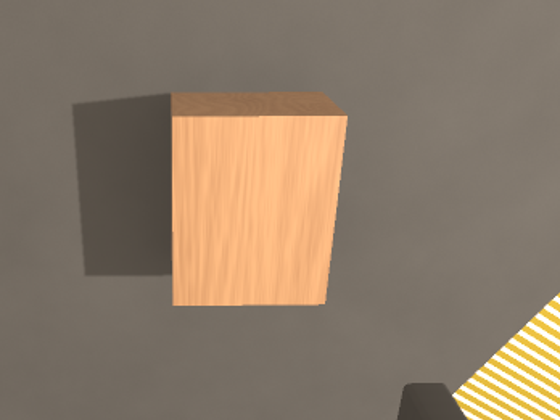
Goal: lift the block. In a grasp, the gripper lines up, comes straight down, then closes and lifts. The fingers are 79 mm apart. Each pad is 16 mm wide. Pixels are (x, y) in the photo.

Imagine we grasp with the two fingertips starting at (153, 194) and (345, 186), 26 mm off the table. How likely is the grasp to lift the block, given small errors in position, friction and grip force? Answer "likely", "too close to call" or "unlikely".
likely
